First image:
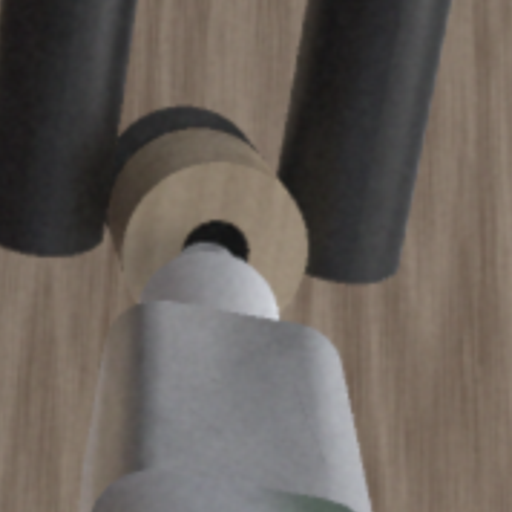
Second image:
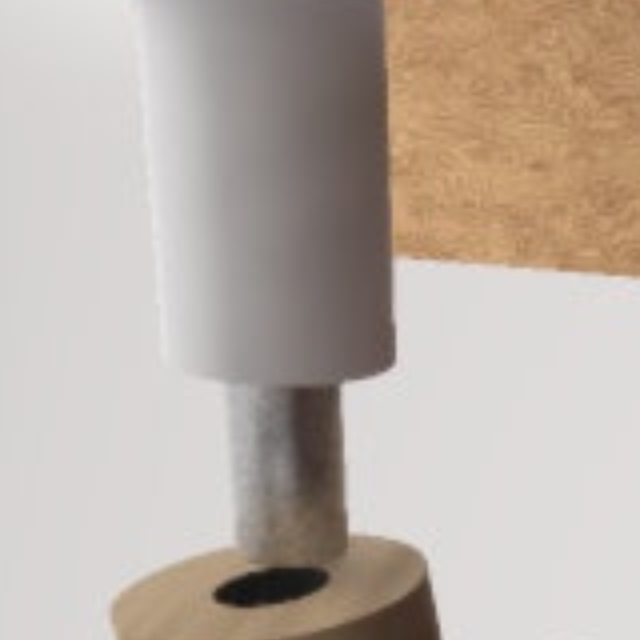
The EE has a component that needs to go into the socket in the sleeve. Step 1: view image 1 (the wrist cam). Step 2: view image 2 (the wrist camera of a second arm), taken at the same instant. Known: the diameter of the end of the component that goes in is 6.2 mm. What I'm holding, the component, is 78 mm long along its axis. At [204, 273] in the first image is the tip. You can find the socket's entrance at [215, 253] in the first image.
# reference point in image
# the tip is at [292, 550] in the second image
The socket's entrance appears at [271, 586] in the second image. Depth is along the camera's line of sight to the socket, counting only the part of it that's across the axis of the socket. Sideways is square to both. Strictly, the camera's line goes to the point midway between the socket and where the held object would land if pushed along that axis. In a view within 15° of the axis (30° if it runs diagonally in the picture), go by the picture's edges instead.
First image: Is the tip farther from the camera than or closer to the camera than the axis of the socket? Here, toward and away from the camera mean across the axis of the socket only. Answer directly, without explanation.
Farther

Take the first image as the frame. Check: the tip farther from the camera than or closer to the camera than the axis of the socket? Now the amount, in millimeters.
Farther, 0.7 mm
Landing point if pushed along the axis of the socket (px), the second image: [298, 575]
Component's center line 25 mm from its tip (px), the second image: [268, 110]
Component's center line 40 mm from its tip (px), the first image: [212, 470]
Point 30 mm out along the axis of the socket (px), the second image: [148, 47]

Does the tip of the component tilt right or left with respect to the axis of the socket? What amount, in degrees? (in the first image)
Right, 8 degrees
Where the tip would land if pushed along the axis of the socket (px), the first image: [202, 268]
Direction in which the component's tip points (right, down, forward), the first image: [0.05, -0.22, 0.97]

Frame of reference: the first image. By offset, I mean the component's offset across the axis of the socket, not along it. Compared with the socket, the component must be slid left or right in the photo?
Right
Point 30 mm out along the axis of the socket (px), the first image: [281, 379]
